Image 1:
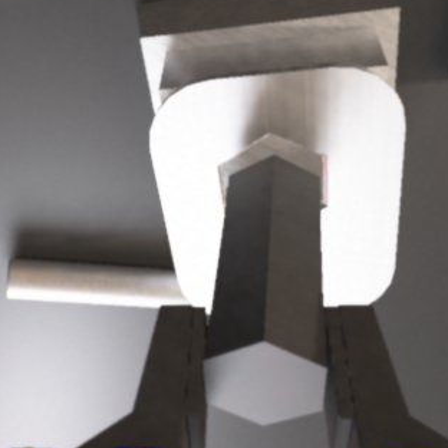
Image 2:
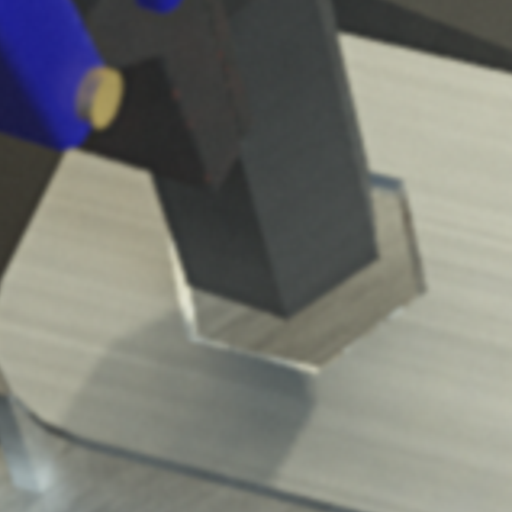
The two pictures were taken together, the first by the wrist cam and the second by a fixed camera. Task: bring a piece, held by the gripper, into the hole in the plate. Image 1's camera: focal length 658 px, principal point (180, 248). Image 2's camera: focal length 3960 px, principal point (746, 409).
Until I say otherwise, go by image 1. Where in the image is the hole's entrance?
(273, 186)

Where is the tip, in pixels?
(273, 196)

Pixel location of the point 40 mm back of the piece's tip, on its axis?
(266, 340)

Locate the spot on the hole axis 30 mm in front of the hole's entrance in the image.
(279, 280)

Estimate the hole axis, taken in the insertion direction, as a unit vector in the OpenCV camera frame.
[0.07, -0.66, 0.75]

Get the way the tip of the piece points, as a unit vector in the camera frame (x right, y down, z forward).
[0.14, -0.67, 0.73]

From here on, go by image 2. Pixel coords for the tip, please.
(278, 224)

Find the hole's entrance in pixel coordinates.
(296, 258)

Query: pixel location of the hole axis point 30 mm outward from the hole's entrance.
(256, 74)

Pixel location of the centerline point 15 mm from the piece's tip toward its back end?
(255, 142)

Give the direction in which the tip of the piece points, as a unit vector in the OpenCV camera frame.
[0.04, 0.47, 0.88]

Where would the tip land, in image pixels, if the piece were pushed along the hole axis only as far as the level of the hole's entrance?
(285, 255)

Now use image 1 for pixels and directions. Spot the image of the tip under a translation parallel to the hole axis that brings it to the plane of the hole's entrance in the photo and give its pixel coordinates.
(272, 182)

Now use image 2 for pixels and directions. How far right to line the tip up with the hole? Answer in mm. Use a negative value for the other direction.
1

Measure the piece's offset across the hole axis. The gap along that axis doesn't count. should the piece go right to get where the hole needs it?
yes

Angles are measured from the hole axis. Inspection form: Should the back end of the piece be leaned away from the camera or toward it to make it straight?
The back end should be leaned 4° away from the camera.

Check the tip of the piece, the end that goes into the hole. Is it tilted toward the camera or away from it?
Away from it

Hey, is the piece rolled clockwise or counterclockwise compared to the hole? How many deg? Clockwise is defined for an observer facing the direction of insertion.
clockwise, 4°

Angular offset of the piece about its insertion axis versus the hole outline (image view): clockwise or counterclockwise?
clockwise

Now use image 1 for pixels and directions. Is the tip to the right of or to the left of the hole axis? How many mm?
0 mm
